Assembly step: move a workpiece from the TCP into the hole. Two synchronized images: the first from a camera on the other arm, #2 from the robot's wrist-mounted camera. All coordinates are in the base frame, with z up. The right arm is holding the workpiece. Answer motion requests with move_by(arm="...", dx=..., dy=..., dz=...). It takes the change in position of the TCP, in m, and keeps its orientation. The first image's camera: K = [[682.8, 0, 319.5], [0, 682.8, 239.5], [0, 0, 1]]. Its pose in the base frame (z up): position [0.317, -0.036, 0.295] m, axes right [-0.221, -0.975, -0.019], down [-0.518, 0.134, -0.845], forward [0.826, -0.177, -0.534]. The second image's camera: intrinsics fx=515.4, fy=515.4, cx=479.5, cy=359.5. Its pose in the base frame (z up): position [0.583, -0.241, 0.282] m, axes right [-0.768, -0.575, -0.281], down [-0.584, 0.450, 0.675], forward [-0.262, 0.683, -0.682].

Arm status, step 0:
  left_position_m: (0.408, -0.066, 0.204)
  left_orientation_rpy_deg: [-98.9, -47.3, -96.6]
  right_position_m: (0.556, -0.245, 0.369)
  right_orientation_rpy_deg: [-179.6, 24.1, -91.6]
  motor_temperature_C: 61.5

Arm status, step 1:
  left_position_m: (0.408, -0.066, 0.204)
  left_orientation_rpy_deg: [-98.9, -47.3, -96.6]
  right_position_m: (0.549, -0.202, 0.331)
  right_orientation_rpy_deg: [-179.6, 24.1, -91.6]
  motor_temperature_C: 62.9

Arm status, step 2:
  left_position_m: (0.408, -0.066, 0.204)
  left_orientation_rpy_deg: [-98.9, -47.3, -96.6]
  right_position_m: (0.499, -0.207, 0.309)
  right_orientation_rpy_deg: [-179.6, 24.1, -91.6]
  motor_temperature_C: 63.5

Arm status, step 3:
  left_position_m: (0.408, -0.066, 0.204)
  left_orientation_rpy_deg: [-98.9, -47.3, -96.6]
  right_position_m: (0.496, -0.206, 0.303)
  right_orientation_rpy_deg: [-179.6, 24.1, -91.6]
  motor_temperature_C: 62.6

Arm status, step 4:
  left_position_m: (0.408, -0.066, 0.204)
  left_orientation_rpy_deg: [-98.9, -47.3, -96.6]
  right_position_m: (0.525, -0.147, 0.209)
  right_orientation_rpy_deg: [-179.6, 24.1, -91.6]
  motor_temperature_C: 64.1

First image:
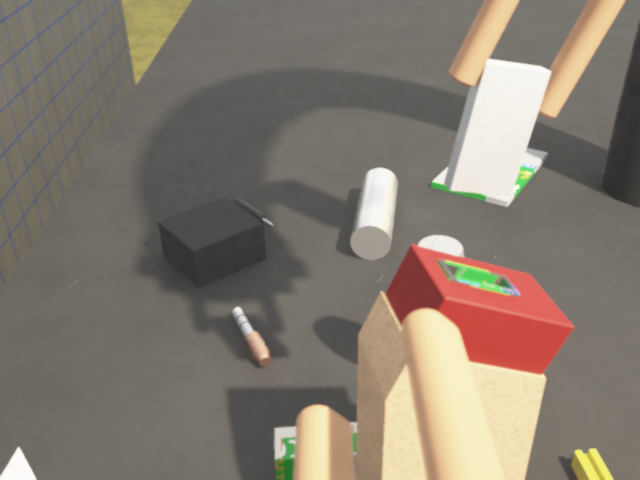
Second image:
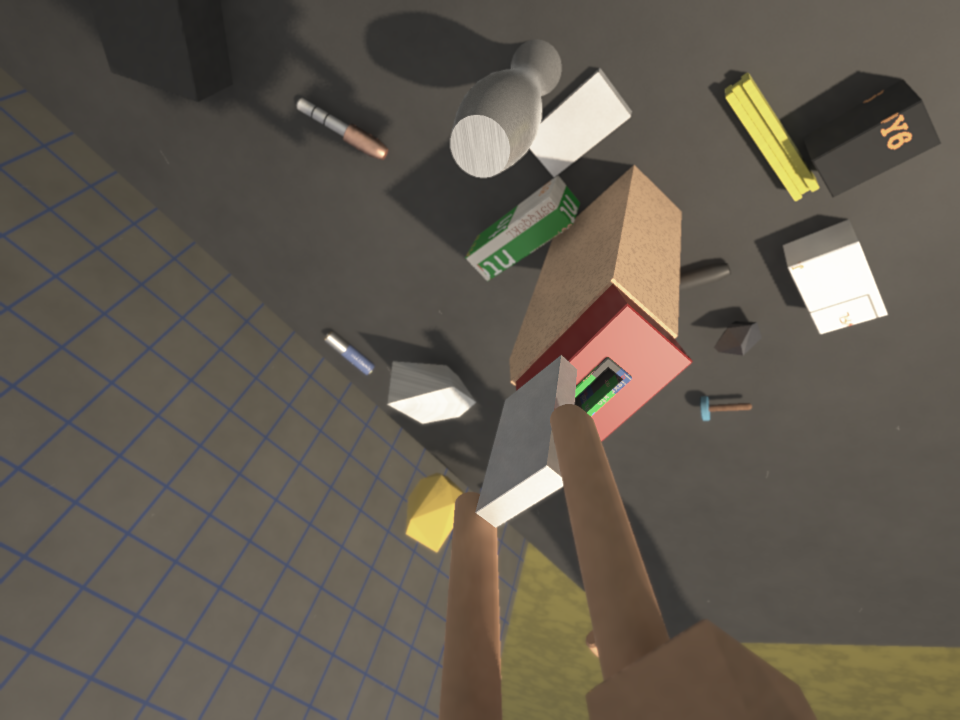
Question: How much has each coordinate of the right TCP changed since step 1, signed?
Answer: (-0.024, 0.055, -0.122)
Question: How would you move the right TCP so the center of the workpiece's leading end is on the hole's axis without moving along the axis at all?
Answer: move_by(arm="right", dx=-0.026, dy=0.000, dz=0.000)
